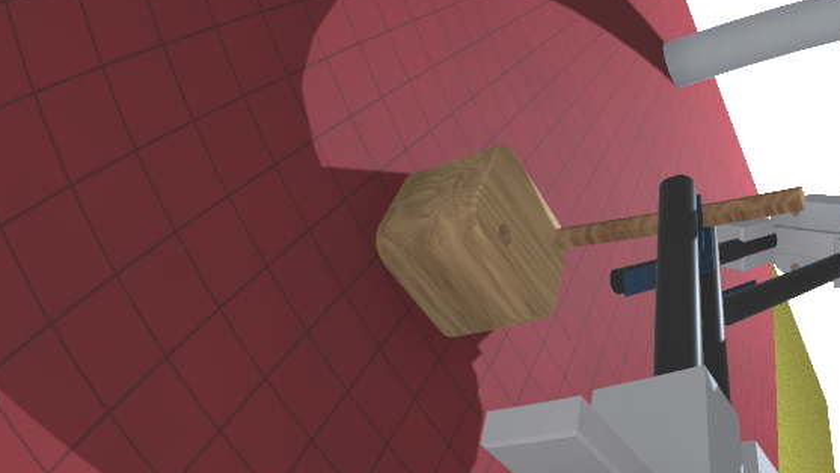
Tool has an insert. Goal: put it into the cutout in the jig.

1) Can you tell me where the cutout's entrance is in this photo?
(505, 234)
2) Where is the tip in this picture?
(558, 238)
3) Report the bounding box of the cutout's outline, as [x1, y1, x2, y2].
[499, 223, 511, 245]
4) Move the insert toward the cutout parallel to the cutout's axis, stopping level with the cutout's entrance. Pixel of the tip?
(503, 253)
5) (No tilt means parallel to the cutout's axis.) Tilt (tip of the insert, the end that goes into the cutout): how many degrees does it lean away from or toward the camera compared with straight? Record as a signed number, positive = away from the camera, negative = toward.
8°
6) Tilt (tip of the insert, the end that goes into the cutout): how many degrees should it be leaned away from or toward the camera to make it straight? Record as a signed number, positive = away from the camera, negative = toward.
-8°
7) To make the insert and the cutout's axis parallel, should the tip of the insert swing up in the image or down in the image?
down
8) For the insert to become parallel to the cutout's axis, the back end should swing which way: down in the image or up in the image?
up
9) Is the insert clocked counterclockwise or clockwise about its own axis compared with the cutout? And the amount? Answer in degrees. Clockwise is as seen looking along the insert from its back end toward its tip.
Hard to tell from this view: probably between 8° clockwise and 24° counterclockwise. I'd look again from closer, or from another side.
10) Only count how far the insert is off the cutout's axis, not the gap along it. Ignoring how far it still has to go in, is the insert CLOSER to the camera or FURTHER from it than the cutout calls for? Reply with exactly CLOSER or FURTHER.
CLOSER
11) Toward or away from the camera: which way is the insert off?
Toward the camera
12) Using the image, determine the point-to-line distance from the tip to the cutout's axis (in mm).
7.4 mm
